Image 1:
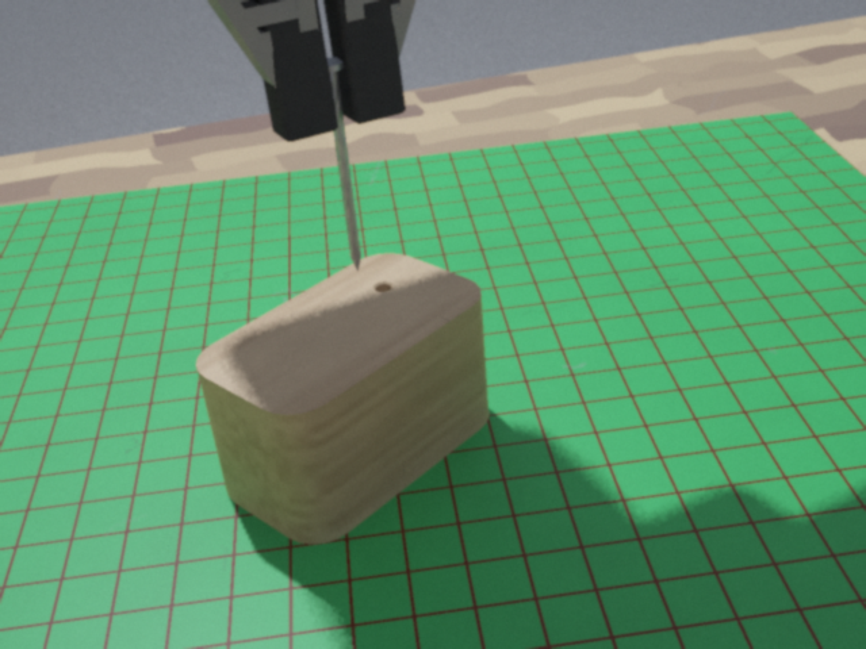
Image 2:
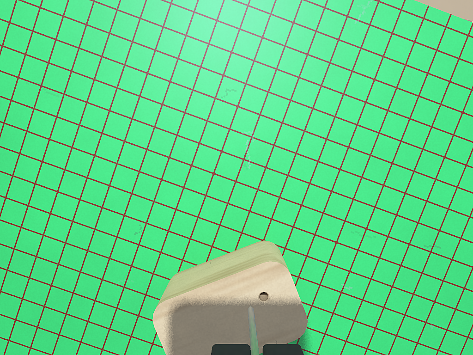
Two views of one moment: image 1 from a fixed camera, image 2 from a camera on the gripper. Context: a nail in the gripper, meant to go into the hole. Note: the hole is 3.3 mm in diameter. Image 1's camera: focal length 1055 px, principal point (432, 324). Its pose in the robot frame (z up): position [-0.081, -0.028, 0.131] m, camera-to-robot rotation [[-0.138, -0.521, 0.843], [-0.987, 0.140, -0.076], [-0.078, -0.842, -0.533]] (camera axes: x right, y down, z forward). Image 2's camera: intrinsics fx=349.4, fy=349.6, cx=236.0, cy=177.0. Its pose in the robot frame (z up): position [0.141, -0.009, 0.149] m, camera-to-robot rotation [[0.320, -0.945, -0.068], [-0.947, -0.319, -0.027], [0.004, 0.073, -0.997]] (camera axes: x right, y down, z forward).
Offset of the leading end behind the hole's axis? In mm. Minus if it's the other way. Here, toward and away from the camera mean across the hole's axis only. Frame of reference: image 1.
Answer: -2.4
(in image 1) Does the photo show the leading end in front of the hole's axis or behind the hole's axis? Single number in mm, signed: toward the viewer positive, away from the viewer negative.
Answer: 2.4
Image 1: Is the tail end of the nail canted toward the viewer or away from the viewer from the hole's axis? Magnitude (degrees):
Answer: 0°
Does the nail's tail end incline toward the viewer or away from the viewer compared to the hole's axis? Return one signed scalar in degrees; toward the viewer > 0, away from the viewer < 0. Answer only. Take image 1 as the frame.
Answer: 0
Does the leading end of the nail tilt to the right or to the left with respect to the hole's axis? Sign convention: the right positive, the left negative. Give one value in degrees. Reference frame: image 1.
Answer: 0
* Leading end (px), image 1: (357, 270)
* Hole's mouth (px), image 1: (383, 286)
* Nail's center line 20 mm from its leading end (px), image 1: (344, 173)
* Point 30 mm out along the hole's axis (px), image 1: (365, 141)
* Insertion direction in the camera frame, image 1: [0.08, 0.84, 0.53]
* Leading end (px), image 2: (250, 306)
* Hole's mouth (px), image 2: (263, 297)
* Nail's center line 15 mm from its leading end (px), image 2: (252, 328)
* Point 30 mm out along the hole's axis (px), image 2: (273, 343)
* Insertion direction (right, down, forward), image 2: [0.00, -0.07, 1.00]
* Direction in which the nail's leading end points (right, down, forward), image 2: [0.00, -0.07, 1.00]
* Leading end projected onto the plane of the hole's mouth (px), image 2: (249, 299)
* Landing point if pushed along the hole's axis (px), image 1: (361, 295)
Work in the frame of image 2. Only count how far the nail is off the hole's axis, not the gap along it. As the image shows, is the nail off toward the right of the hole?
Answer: No
